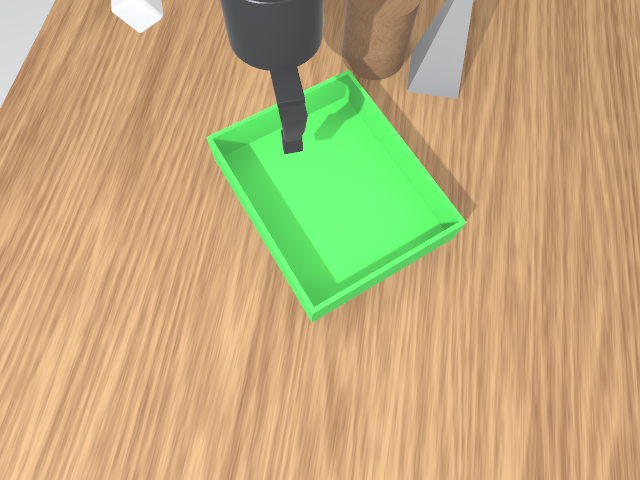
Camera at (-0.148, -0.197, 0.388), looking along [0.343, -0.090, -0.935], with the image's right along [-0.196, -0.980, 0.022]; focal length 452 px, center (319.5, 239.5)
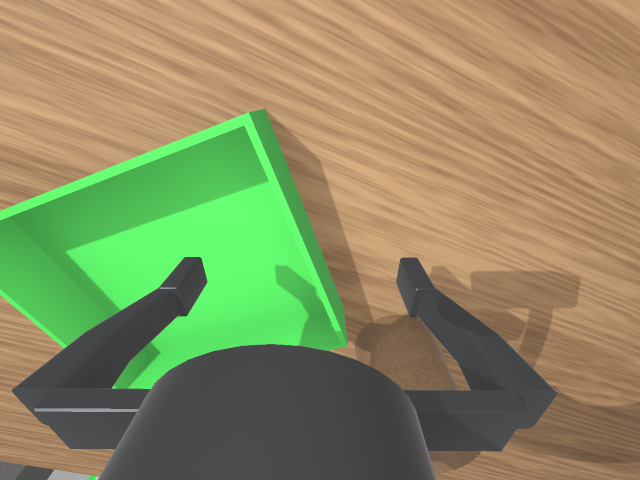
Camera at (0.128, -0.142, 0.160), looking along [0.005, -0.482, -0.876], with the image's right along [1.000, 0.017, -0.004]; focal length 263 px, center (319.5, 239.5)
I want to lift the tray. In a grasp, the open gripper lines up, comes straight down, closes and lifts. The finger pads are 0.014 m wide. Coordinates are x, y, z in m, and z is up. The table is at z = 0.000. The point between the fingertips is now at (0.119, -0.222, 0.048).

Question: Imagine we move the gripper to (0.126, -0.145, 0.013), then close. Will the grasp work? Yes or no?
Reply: No

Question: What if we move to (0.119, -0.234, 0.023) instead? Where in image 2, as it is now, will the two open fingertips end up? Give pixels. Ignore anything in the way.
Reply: (223, 262) and (383, 263)

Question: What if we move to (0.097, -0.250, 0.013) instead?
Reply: (200, 273) and (345, 273)
